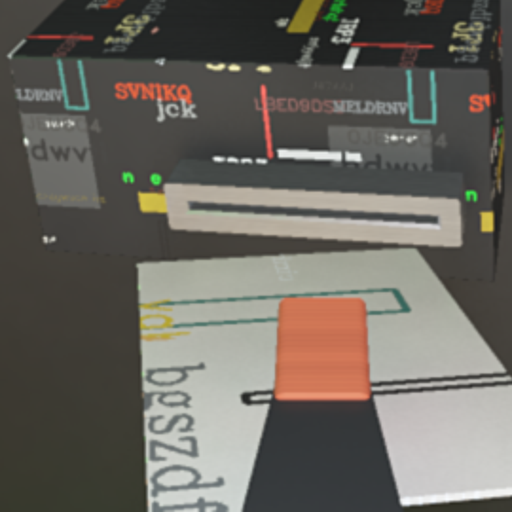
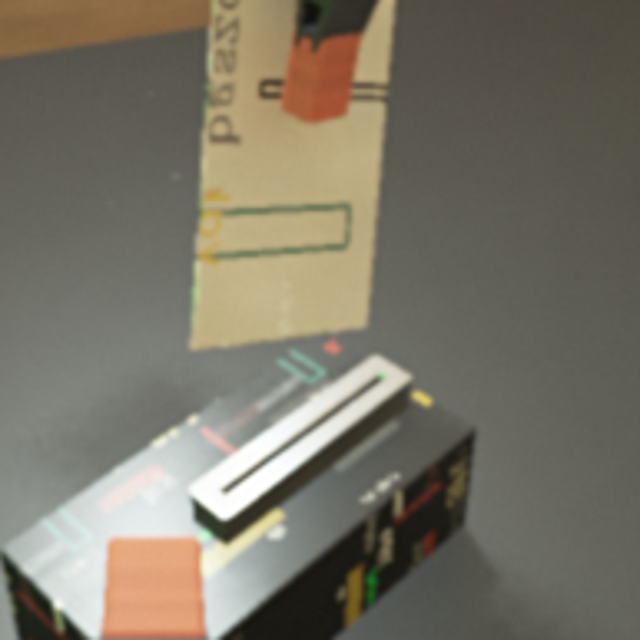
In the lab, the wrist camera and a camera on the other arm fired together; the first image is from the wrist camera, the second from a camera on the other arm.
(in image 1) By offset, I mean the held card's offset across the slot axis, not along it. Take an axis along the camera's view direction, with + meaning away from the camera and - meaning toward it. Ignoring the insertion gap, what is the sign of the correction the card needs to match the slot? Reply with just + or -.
+

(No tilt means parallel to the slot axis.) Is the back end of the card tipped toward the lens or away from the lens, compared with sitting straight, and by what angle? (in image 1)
Toward the lens, 23.7°

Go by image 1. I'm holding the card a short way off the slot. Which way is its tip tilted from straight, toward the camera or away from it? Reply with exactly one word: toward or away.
away

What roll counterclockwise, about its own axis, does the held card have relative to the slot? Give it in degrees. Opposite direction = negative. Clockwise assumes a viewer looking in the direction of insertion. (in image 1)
-4.5

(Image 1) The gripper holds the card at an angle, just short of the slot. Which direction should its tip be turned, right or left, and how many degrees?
Right, 14.8 degrees

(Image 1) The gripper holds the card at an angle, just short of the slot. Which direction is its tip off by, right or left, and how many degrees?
Left, 14.8 degrees
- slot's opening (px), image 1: [309, 214]
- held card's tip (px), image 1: [279, 257]
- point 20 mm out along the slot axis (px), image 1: [287, 272]
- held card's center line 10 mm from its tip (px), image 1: [286, 276]
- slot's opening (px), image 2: [305, 431]
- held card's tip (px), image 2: [283, 337]
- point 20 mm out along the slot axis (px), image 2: [305, 369]
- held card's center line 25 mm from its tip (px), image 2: [291, 231]
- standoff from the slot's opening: 25.0 mm
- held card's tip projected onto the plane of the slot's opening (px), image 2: [283, 415]
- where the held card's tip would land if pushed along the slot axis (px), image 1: [307, 185]

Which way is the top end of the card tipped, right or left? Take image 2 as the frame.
It's tipped right.

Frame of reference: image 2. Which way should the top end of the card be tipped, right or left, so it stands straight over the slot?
It should be tipped left.
